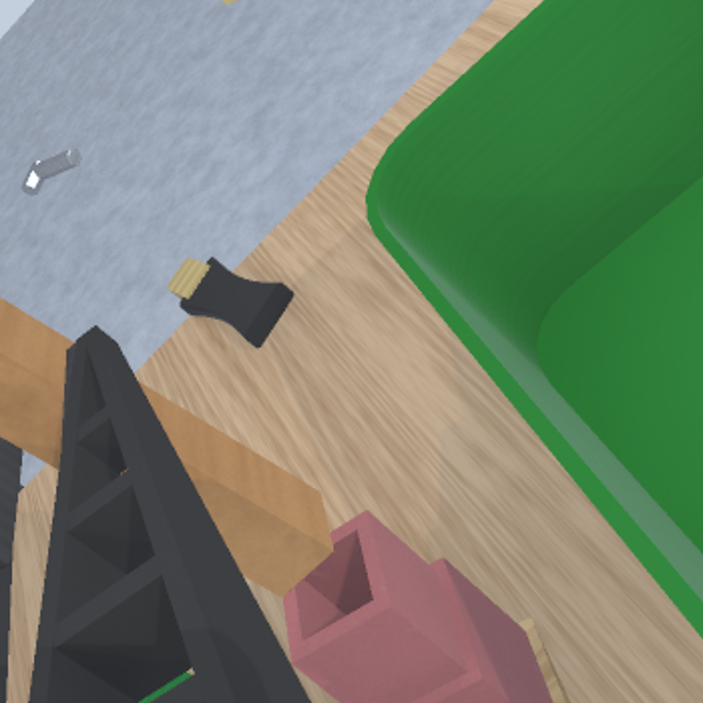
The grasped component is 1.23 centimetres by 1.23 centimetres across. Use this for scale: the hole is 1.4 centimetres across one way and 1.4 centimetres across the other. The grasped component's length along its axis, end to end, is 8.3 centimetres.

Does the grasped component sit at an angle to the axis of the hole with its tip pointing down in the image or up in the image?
Up

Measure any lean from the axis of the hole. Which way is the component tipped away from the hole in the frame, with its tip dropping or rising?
rising

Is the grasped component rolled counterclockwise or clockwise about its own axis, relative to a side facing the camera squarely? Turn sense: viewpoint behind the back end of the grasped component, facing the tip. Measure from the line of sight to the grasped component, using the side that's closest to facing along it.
Clockwise

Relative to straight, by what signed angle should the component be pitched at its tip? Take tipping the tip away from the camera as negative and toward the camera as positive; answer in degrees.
-5°

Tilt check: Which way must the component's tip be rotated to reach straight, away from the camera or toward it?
The tip must be rotated 5° away from the camera.
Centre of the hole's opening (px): [330, 584]
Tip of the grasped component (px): [303, 544]
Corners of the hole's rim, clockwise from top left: [292, 569], [357, 529], [373, 600], [302, 641]
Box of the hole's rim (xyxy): [292, 529, 373, 641]
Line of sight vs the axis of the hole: 50°
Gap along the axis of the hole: 9.8 mm
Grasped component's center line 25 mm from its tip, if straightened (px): [195, 453]
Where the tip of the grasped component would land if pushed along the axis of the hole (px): [342, 578]
